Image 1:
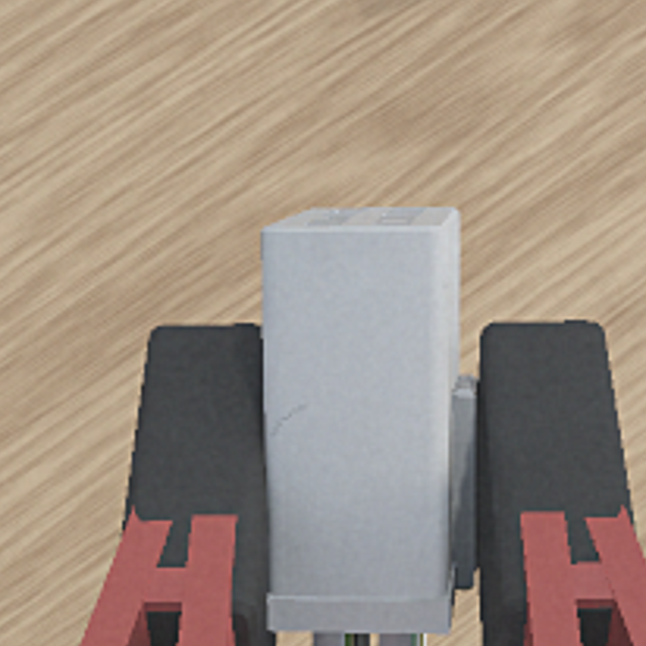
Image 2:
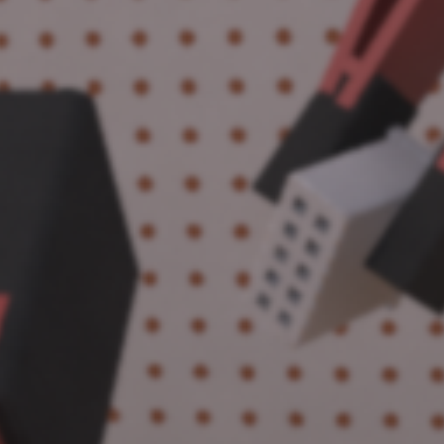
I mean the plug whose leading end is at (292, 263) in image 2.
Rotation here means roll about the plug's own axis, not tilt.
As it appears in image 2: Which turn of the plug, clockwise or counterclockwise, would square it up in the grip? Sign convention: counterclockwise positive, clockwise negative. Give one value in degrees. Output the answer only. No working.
+5
